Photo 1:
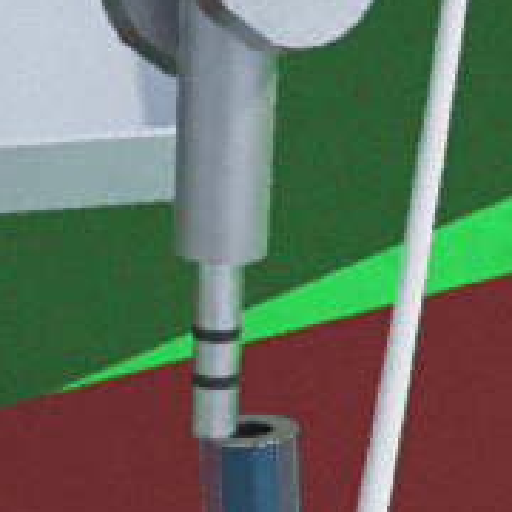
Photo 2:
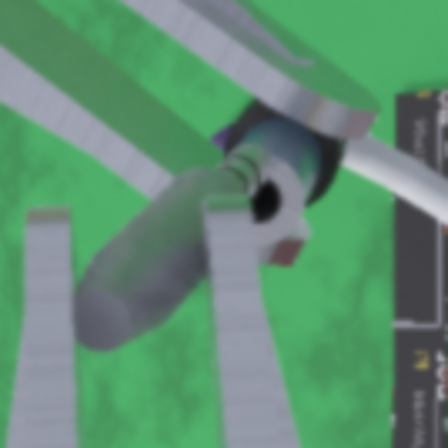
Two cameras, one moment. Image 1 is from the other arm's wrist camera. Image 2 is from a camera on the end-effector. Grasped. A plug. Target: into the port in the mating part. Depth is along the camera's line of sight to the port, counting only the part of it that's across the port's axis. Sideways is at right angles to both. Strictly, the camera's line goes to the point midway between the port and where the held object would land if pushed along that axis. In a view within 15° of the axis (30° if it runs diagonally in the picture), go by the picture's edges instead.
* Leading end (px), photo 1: [212, 435]
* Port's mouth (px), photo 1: [246, 430]
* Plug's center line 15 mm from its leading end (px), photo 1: [220, 236]
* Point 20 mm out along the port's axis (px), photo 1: [235, 158]
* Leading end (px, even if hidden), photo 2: [252, 162]
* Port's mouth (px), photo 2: [256, 199]
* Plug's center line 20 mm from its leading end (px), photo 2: [184, 232]
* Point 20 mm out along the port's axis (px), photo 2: [219, 264]
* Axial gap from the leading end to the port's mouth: 0 mm
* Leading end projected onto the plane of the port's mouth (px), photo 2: [252, 161]
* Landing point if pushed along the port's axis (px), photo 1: [212, 439]
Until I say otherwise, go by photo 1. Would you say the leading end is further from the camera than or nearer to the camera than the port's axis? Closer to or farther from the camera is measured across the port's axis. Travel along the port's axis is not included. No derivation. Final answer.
Nearer
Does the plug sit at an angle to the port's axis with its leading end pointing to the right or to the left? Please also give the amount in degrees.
5° left
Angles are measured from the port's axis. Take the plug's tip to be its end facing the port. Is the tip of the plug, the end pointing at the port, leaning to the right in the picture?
No
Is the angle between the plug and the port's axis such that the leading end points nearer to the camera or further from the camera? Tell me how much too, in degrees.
5° further
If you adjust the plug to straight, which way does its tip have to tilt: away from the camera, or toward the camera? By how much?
Toward the camera, 5 degrees
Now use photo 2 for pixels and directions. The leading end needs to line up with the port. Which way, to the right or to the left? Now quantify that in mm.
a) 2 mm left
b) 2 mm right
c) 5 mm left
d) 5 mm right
b
